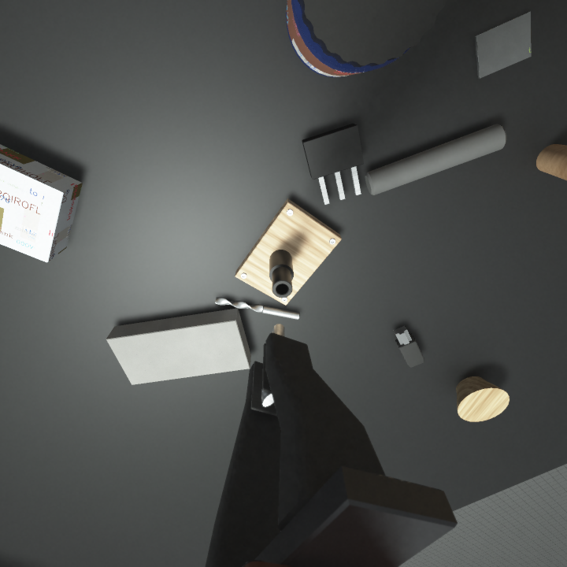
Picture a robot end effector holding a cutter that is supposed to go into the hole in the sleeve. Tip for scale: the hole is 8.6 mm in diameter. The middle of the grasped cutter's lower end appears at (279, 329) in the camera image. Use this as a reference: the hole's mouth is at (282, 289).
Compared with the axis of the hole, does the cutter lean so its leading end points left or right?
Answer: right
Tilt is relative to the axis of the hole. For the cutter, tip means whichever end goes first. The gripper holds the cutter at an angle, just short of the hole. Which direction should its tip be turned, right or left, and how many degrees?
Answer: Left, 3 degrees
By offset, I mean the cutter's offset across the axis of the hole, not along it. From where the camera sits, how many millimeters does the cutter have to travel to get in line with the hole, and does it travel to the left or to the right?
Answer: 3.0 mm, to the right
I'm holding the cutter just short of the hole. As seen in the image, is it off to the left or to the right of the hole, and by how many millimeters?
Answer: To the left, 3.0 mm
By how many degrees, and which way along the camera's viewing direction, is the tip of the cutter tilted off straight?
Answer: 20° away from the camera
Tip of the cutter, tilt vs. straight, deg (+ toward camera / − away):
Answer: -20°
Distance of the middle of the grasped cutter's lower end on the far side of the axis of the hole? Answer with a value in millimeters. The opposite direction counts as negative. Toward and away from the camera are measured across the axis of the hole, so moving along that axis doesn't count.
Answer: 1.1
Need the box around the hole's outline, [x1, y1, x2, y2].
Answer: [276, 284, 288, 294]
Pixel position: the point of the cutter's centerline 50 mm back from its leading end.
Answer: (274, 365)
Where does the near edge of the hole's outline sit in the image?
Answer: (282, 284)
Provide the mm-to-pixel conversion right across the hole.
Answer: 1.4
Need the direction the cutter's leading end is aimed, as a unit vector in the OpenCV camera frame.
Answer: [0.03, -0.18, 0.98]
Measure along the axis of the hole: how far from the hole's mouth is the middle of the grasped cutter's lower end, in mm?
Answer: 42.1 mm
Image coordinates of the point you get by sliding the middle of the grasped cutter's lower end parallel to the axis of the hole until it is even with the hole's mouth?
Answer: (278, 291)
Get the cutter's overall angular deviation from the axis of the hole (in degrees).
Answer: 21 deg
